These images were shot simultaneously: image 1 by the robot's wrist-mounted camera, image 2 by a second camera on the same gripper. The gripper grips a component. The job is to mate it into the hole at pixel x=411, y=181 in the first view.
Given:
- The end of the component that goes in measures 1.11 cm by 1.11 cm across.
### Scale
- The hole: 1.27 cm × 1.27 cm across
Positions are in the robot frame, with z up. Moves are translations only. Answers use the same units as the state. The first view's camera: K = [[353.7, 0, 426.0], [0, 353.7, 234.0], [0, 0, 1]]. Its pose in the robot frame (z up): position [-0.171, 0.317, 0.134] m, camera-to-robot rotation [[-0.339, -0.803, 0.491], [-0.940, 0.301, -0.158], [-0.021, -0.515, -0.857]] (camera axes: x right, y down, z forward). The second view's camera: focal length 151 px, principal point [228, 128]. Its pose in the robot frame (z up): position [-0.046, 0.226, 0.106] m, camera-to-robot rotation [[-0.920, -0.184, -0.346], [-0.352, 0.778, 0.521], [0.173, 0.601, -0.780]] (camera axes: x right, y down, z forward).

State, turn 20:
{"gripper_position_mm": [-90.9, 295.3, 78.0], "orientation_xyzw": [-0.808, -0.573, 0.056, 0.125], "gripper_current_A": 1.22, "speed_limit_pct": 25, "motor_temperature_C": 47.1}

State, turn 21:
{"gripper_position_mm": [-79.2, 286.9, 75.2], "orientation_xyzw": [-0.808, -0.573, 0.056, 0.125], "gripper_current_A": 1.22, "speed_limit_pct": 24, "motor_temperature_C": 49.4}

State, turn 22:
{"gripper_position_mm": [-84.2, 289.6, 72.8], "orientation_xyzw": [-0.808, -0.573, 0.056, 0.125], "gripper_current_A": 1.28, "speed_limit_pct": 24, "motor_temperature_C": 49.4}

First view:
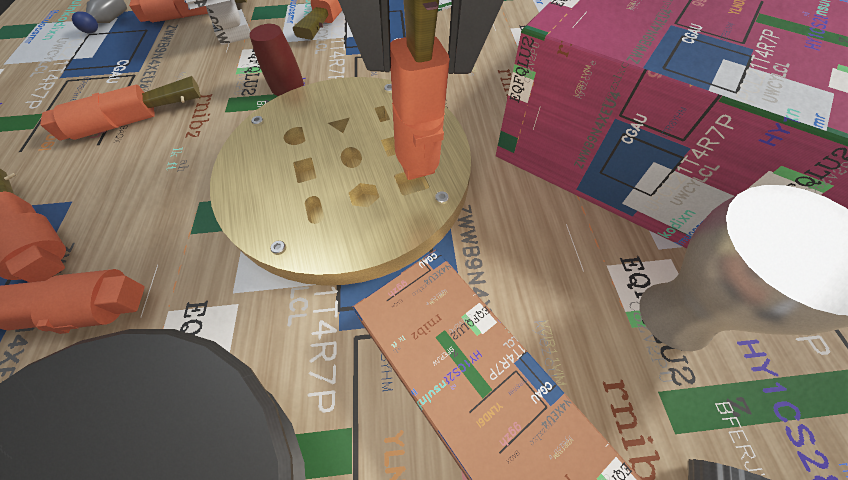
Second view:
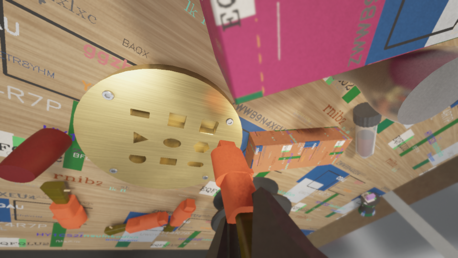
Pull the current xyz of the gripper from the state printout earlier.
[-84.2, 289.6, 72.8]
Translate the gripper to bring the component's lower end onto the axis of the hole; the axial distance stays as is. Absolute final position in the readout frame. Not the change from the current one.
[-74.2, 289.6, 72.8]
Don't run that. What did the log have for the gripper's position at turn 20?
[-90.9, 295.3, 78.0]
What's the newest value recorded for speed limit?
24%
